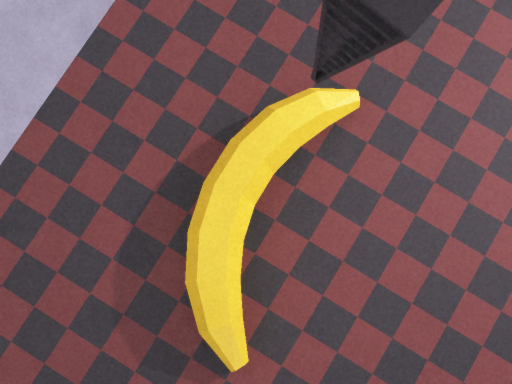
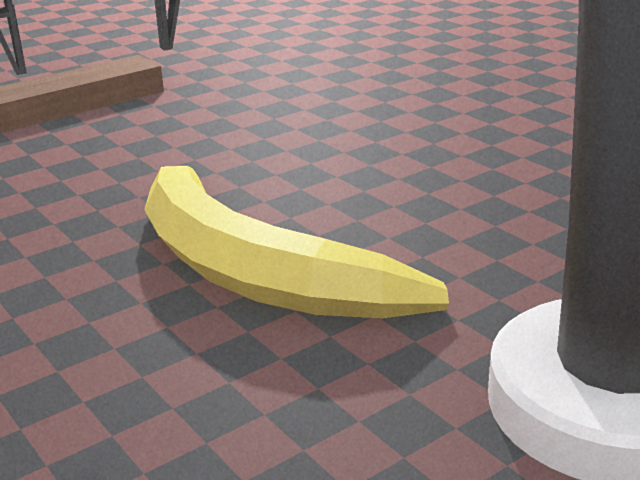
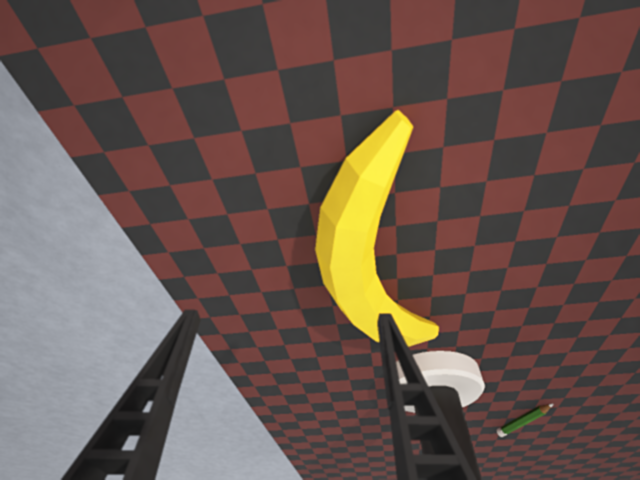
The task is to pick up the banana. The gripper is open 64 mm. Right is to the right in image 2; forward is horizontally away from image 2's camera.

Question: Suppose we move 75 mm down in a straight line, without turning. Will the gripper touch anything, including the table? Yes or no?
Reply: Yes
